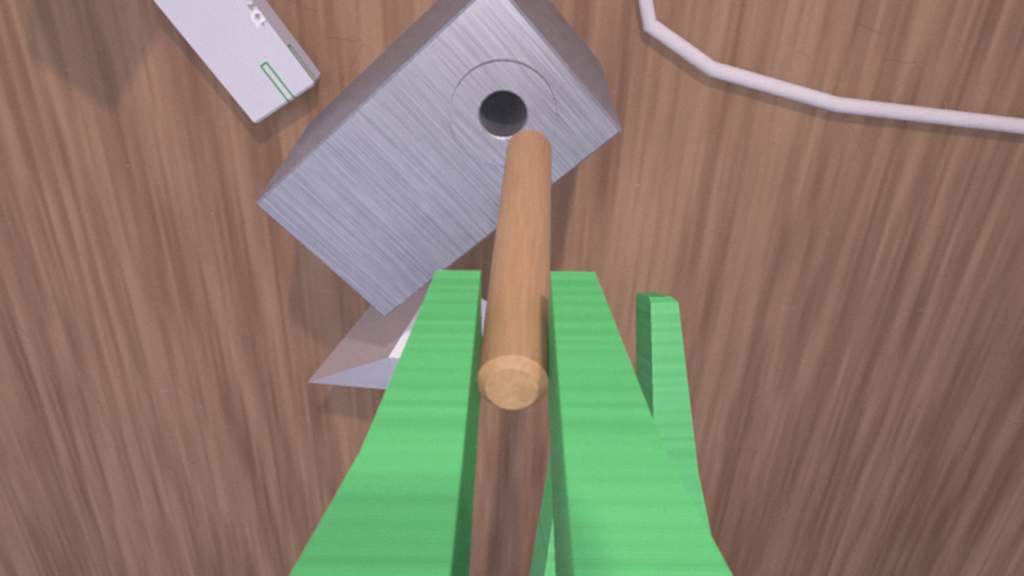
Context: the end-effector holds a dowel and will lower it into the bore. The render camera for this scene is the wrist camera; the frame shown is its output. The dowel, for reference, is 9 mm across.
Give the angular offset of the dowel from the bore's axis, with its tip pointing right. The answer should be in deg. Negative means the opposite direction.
2
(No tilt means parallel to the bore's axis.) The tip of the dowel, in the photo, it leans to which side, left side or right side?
right
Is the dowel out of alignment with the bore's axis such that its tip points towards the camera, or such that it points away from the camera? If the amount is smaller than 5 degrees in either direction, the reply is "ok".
ok
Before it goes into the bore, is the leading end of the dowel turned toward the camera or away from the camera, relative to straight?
toward
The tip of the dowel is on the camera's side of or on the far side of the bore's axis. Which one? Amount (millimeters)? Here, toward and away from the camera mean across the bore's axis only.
2.4 mm to the far side
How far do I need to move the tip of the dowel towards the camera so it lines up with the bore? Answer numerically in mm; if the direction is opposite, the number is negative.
2.4
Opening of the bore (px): (503, 114)
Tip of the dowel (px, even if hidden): (529, 148)
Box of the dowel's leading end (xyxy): [512, 133, 545, 163]
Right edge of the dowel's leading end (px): (545, 149)
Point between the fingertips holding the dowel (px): (515, 318)
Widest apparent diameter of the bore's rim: 48 px
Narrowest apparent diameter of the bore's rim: 46 px
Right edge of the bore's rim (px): (527, 115)
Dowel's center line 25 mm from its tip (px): (525, 207)
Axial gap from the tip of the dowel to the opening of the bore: 13.0 mm
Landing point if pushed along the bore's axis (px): (528, 126)
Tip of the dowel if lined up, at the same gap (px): (502, 136)
